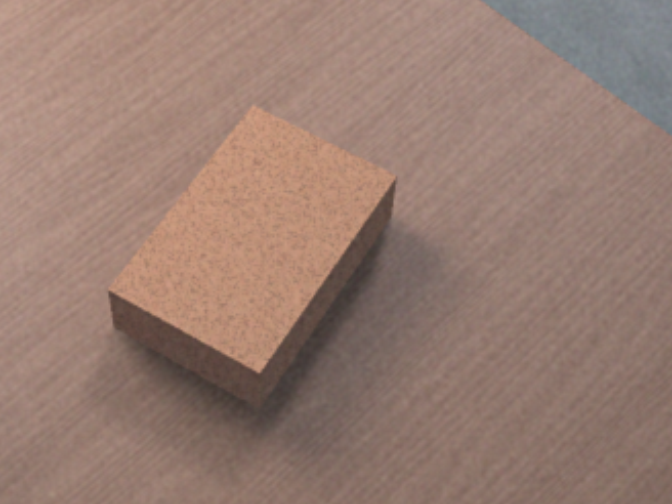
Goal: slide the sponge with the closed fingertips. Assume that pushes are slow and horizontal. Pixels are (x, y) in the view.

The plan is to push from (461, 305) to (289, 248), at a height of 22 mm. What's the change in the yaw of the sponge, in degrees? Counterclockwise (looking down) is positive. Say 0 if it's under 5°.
0

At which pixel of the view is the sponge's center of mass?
(256, 251)
